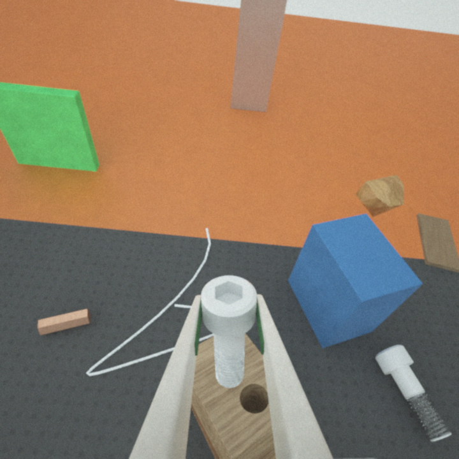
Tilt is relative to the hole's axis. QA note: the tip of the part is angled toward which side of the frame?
Left

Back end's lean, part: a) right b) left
a

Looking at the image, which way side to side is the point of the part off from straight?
Left

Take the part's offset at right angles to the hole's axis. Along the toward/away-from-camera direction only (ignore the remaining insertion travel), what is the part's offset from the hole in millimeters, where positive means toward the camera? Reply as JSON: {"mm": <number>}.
{"mm": -2.9}

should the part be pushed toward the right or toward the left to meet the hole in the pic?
toward the right

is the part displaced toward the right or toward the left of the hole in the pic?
toward the left

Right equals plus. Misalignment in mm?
-13.3 mm
